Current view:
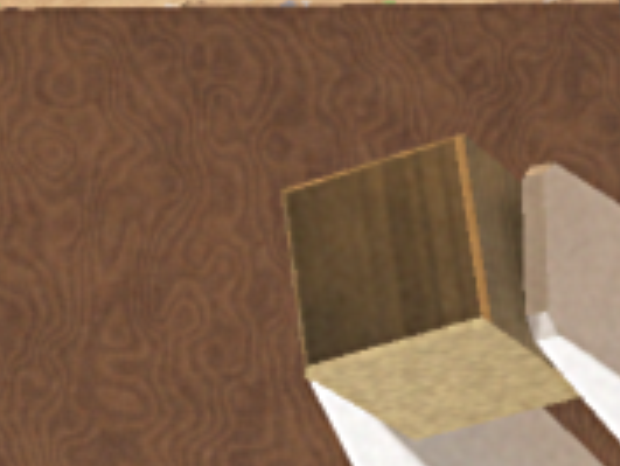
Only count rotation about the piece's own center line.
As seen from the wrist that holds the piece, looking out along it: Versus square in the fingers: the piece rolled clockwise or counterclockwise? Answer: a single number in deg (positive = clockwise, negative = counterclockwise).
5

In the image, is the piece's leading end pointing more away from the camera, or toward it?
Toward

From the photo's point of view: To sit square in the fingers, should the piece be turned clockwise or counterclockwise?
Clockwise

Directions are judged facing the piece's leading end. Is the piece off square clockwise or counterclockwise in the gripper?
Counterclockwise
